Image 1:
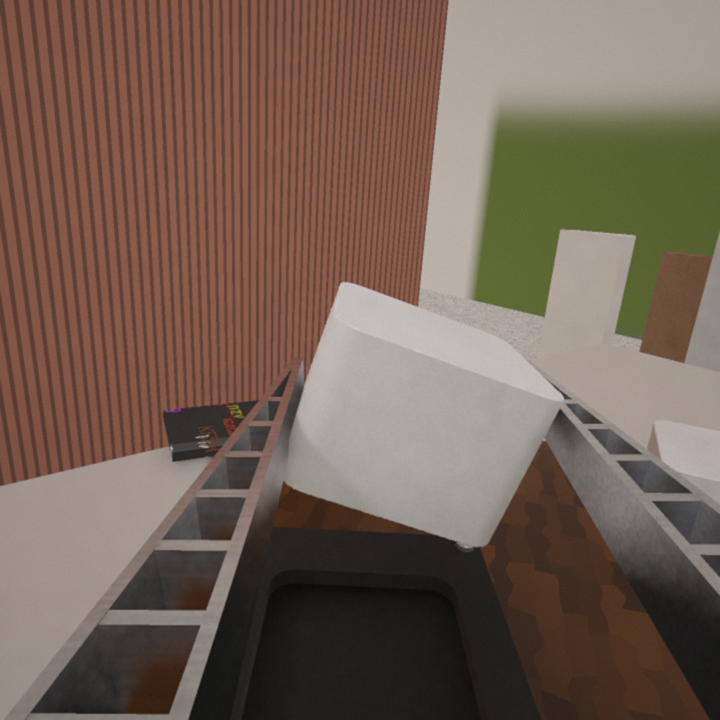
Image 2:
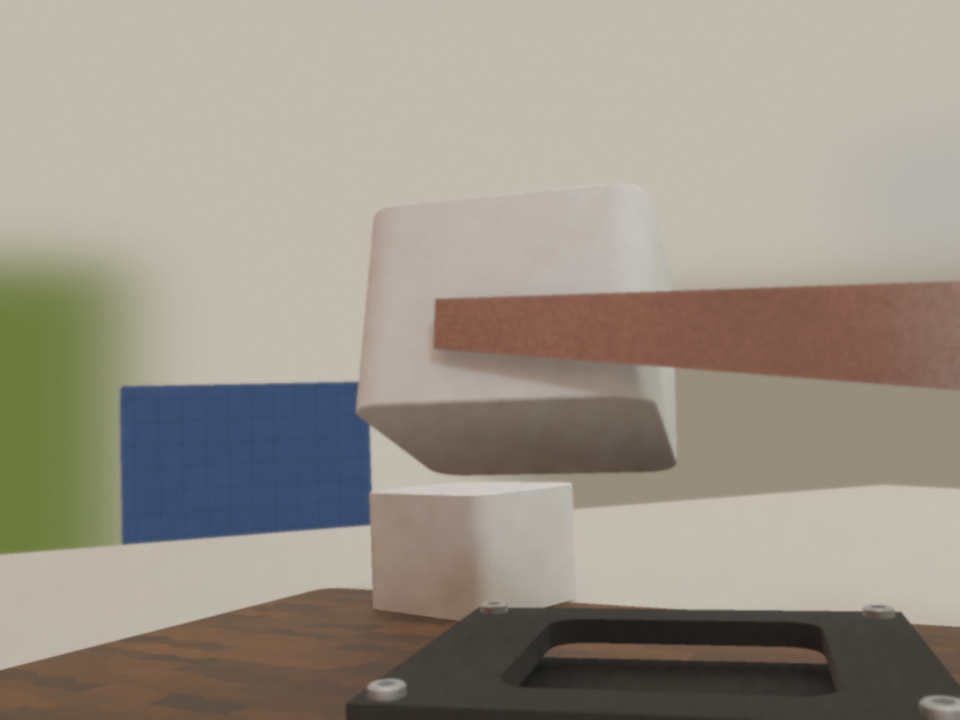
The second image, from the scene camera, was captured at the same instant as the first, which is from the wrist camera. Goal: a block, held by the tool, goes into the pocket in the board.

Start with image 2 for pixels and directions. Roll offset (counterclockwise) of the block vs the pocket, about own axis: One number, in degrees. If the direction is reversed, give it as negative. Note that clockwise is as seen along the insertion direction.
0
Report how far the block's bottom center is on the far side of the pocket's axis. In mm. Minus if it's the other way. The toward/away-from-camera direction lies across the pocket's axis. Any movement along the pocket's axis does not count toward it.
7.4
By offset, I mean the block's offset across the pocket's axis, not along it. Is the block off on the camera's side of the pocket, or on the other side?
the other side
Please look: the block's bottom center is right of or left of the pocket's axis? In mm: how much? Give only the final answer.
Left, 28.0 mm
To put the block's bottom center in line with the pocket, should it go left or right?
Right
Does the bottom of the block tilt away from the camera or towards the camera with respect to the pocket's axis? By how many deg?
Towards, 16°
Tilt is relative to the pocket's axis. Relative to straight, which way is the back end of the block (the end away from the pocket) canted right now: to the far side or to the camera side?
Far side
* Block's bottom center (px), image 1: (381, 461)
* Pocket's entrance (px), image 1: (363, 649)
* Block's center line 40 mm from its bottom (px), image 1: (432, 343)
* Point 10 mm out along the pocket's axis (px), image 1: (366, 620)
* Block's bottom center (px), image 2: (527, 442)
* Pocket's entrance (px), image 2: (673, 650)
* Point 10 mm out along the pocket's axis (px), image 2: (670, 600)
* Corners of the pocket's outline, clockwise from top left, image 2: (553, 618), (820, 622), (848, 698), (490, 686)
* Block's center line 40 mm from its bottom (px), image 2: (531, 272)
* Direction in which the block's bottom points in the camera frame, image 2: [-0.04, 0.94, -0.34]
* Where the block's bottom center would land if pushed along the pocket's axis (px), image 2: (535, 644)
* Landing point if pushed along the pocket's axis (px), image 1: (372, 575)
